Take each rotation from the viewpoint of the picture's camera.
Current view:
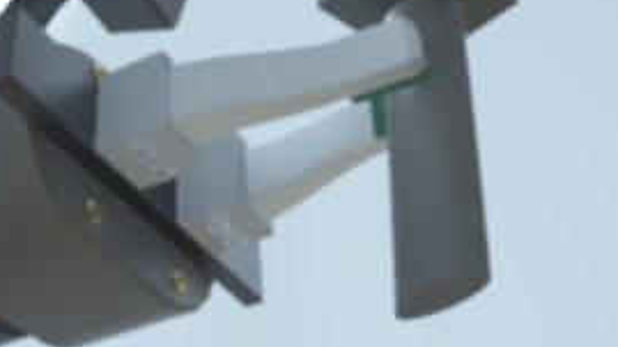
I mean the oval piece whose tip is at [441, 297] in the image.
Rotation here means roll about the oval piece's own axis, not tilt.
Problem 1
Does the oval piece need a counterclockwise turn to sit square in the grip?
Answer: no
